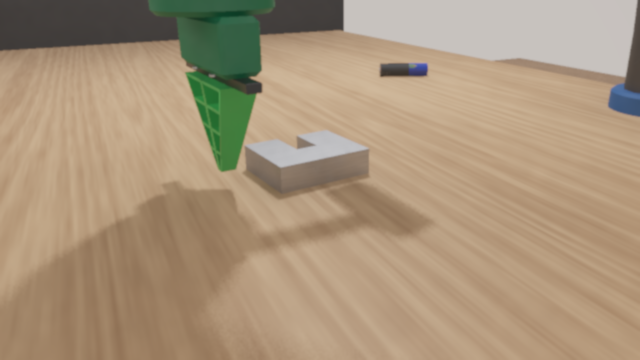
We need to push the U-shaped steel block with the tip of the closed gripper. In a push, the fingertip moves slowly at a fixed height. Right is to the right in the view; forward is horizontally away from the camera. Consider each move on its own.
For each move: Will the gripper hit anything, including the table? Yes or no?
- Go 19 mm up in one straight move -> No
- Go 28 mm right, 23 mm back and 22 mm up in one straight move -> No
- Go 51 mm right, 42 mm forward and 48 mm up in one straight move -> No
